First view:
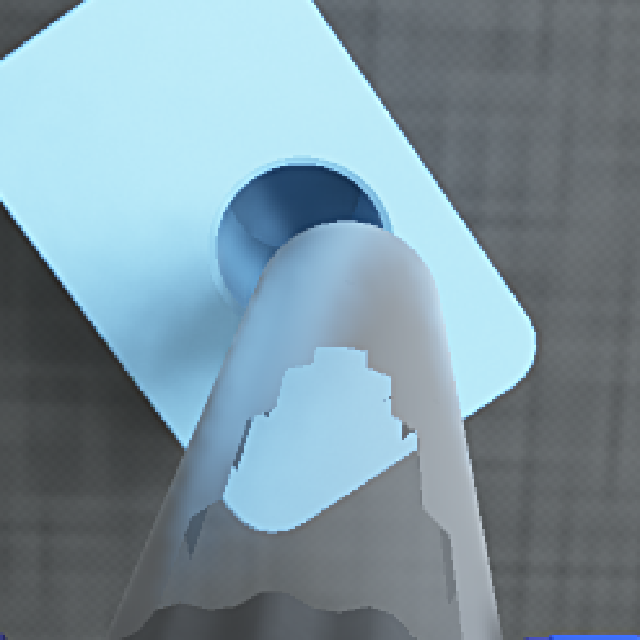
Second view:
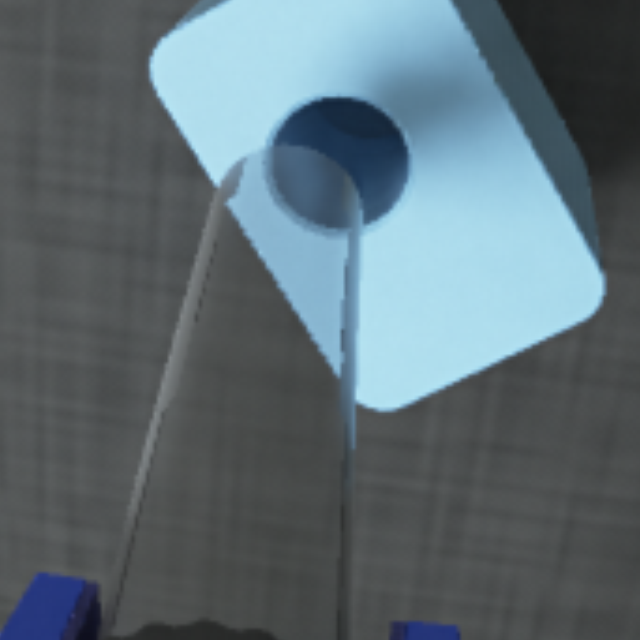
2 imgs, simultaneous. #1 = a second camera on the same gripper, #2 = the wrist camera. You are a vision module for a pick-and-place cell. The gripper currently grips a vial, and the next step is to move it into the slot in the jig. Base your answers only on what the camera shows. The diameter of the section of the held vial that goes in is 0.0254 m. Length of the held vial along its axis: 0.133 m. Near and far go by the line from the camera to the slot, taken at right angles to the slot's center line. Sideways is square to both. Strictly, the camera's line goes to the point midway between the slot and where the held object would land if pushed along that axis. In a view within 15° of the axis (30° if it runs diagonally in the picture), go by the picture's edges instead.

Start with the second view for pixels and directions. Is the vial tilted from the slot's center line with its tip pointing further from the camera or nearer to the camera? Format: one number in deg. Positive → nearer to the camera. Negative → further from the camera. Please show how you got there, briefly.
Tip at [287, 213]
50 mm back along its center line: [264, 358]
If it were straight, that would be at [234, 343]
The difference has a component of 4.2 px further from the camera
At about 6.47 px/mm, that's 4.2 / 6.47 = 0.6 mm
Its tail end leans asin(0.6 / 50) = 1° that way, so its tip points nearer to the camera
=> 1

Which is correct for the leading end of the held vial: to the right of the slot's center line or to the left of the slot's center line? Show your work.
Tip at [287, 213], slot at [339, 166]
Gap along the axis ≈ 31.4 mm
Pushed straight in, it lands at [311, 154]
Its miss has a component of 29.5 px to the left
Scale that way ≈ 5.28 px/mm
Offset = 29.5 / 5.28 = 5.6 mm
=> Left

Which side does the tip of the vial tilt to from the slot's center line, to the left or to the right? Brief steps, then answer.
Tip at [287, 213]
50 mm back along its center line: [264, 358]
If it were straight, that would be at [234, 343]
The difference has a component of 33.1 px to the right
At about 7.32 px/mm, that's 33.1 / 7.32 = 4.5 mm
Its tail end leans asin(4.5 / 50) = 5° that way, so its tip points to the left
=> Left
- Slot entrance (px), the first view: [301, 249]
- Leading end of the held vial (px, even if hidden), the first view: [346, 313]
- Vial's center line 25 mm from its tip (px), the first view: [341, 361]
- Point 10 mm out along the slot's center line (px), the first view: [303, 264]
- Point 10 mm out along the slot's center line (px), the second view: [332, 183]
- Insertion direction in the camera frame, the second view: [0.00, -0.42, 0.91]
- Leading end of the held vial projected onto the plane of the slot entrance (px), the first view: [335, 260]
